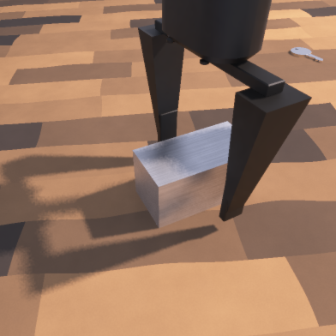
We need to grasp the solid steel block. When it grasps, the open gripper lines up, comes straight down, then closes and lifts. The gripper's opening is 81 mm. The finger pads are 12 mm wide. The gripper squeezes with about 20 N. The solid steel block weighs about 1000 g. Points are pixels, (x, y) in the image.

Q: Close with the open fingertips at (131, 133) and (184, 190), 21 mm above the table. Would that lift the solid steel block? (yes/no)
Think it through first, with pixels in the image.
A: Way in: a finger hits the solid steel block at (198, 169).
Answer: no
